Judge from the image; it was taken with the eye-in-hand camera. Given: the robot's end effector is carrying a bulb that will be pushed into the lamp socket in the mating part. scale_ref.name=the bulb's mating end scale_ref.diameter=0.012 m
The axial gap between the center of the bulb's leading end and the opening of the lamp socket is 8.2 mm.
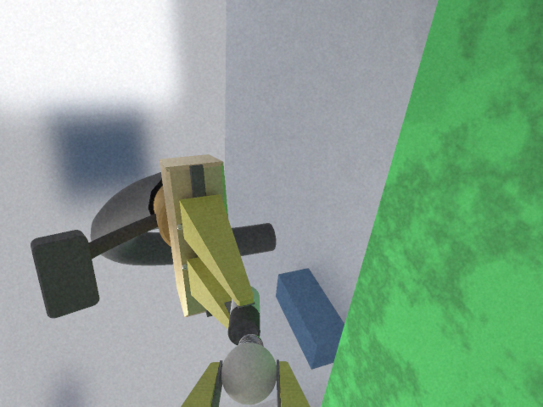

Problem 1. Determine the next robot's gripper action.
Swing the bulb's tail end 16 degrees away from the camera, pivoting on its leading end. Move the bulb 3.4 mm left and 0.8 mm toward the camera. Then slide it straight in.
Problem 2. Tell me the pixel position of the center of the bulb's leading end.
(250, 346)
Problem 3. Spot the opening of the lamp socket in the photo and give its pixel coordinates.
(244, 333)
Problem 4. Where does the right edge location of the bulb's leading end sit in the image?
(263, 346)
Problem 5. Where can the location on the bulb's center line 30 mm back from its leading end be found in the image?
(249, 378)
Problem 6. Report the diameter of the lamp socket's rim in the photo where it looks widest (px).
27 px
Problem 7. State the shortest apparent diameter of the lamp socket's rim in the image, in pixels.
23 px
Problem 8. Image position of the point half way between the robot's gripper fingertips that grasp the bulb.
(249, 369)
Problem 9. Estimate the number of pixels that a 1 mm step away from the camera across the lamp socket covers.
1.8
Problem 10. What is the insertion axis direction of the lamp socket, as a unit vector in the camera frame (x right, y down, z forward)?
[-0.04, -0.27, 0.96]
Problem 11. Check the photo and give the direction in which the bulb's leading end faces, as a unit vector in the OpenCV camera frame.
[-0.03, 0.00, 1.00]
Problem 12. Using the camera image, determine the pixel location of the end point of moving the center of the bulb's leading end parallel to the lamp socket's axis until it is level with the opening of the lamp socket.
(251, 335)
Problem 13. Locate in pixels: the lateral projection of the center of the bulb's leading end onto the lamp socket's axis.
(243, 344)
